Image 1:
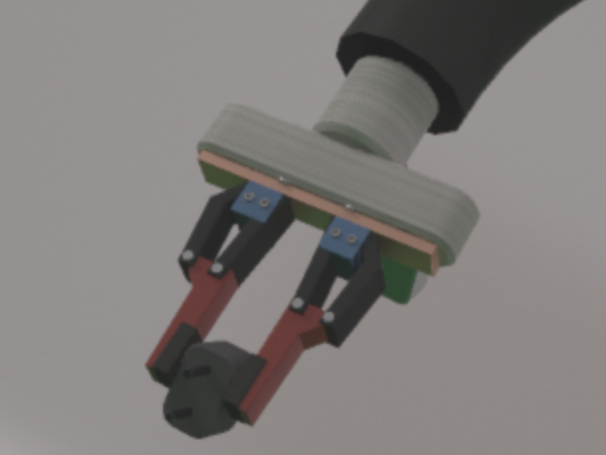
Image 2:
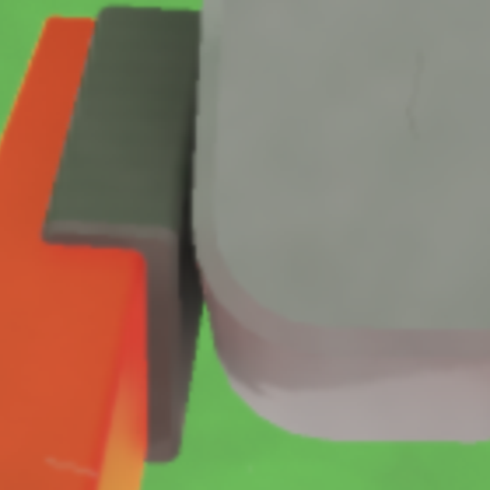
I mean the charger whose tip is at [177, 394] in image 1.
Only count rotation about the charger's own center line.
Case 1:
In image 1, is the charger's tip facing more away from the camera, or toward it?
toward
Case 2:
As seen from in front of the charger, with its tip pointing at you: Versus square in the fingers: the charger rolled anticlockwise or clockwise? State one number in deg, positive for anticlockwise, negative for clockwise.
-3
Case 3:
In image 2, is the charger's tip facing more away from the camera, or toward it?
away
